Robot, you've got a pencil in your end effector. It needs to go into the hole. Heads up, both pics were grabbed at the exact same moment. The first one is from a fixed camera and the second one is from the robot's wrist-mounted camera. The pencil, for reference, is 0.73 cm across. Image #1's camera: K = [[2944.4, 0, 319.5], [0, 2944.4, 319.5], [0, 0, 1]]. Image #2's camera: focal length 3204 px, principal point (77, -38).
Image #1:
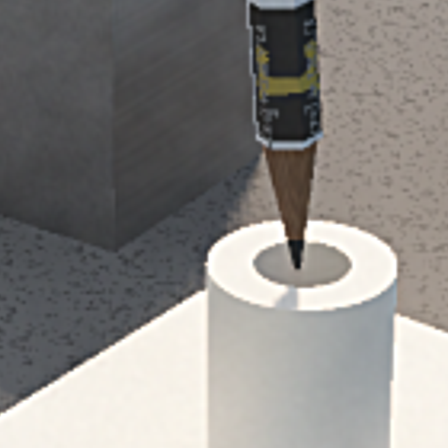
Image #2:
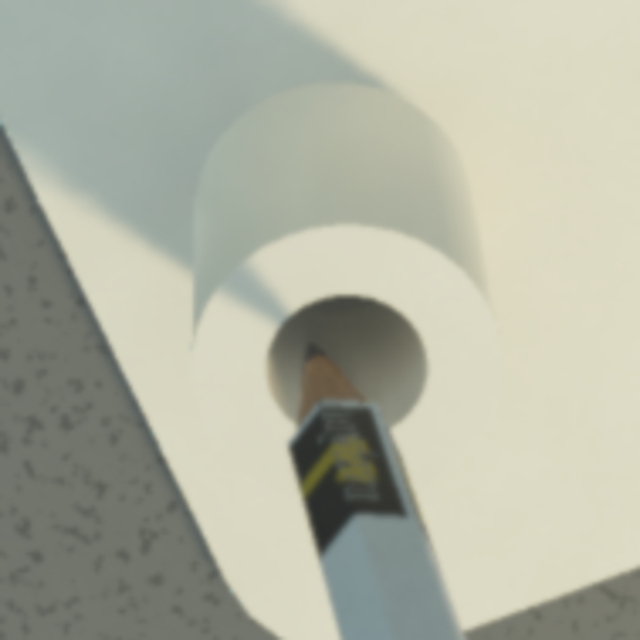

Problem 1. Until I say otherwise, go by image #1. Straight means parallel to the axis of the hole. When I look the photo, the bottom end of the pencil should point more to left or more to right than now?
left

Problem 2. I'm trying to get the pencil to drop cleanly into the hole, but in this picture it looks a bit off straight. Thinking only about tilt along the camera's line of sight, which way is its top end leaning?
Away from the camera

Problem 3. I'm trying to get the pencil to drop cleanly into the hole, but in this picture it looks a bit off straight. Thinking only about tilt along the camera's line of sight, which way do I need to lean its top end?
Toward the camera

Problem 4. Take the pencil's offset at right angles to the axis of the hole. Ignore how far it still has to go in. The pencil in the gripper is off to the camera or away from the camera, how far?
To the camera, 3.1 mm.

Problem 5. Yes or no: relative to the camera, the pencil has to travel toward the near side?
No
